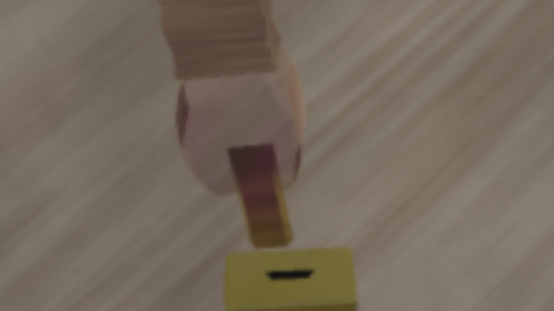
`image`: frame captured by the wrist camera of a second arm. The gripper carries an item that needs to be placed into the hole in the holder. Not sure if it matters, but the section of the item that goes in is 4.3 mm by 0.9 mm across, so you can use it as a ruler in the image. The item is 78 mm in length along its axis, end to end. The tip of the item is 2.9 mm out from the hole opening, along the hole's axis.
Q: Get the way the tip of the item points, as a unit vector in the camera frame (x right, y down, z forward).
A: [0.08, 0.77, 0.63]
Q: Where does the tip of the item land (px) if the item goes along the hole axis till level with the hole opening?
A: [272, 268]
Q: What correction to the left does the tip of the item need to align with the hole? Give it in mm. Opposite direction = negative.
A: -2
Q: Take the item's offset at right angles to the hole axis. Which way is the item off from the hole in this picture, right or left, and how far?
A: Left, 2 mm
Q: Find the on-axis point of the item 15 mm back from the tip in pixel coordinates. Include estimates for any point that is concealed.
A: [244, 125]
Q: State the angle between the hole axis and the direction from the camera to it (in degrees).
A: 51.5
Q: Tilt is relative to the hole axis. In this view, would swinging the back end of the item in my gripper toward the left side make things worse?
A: Yes
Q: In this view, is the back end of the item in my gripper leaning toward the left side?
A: Yes
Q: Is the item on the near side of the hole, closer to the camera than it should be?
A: No
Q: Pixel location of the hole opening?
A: [289, 274]
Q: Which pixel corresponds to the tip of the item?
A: [271, 245]
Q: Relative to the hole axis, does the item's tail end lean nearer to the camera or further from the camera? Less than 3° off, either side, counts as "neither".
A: nearer
